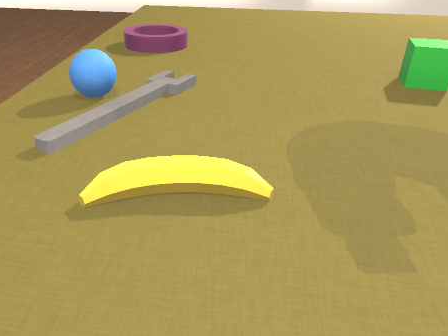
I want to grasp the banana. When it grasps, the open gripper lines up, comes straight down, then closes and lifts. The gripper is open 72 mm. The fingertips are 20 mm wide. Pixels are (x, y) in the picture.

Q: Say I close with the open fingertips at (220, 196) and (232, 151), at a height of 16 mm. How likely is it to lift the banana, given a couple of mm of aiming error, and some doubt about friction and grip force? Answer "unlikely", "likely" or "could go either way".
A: could go either way
